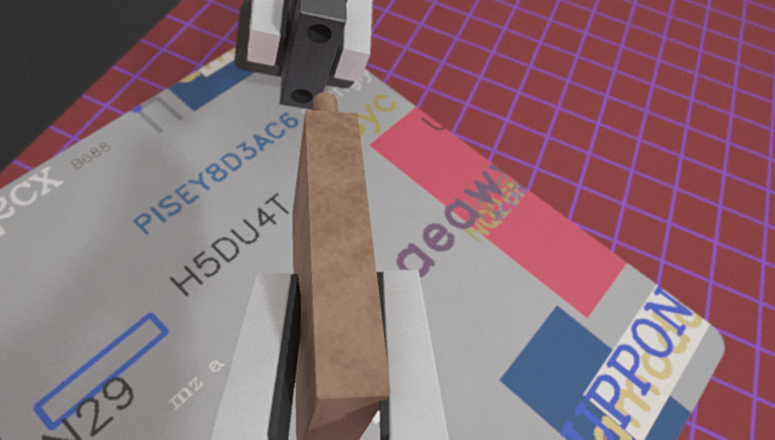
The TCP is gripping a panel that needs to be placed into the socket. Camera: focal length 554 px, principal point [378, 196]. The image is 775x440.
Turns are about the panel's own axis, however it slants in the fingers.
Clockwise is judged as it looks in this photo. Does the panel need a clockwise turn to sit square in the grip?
No
